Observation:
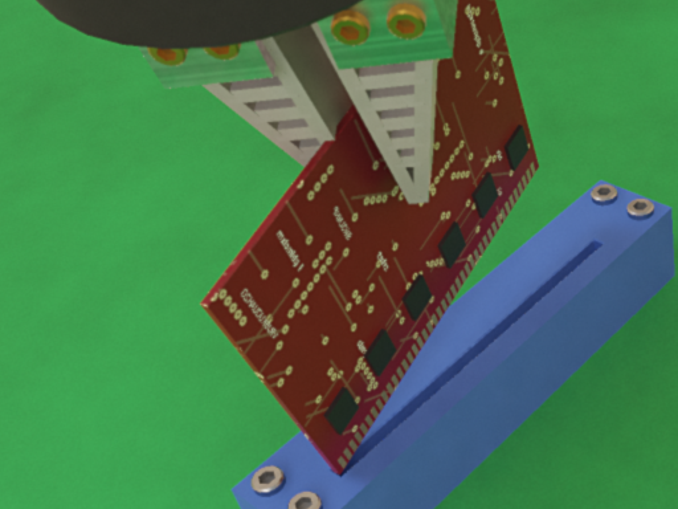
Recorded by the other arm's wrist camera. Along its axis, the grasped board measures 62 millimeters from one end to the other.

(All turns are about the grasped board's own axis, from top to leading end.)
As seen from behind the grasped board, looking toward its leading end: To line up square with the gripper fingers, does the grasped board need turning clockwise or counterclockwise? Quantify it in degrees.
27.2° counterclockwise
